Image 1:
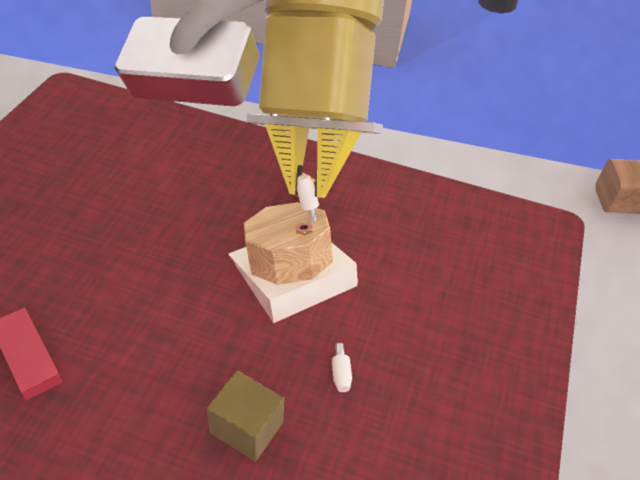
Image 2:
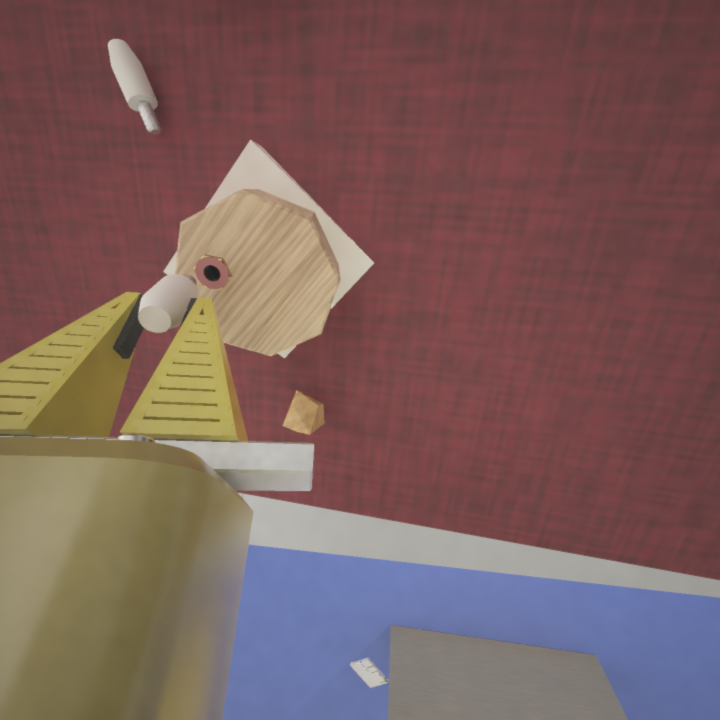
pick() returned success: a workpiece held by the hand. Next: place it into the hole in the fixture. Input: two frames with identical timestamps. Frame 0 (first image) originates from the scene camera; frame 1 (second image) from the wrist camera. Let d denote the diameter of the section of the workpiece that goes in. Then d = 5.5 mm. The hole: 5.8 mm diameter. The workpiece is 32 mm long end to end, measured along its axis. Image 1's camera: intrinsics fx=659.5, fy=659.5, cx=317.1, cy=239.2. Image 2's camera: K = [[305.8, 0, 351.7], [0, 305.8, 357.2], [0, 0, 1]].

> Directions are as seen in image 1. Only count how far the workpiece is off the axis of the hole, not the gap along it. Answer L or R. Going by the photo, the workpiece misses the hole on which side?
R
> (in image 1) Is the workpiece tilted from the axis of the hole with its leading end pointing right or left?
Right
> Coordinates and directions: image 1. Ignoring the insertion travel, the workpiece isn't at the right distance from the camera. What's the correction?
Move it farther from the camera.
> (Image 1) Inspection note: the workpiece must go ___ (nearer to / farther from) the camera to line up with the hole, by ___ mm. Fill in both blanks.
Farther from, 0.9 mm
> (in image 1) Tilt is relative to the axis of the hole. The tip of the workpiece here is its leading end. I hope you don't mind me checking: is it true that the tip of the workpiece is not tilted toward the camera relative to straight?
No
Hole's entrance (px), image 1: (304, 227)
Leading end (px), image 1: (313, 220)
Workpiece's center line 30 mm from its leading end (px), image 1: (303, 179)
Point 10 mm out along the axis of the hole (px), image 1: (302, 214)
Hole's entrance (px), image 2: (212, 273)
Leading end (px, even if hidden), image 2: (188, 281)
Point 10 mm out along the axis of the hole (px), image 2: (201, 281)
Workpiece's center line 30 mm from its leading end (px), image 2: (157, 316)
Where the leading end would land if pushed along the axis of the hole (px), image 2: (194, 277)
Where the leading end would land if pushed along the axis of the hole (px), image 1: (314, 226)
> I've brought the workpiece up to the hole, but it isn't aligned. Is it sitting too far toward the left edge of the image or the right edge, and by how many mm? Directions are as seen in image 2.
The left edge, 6.5 mm
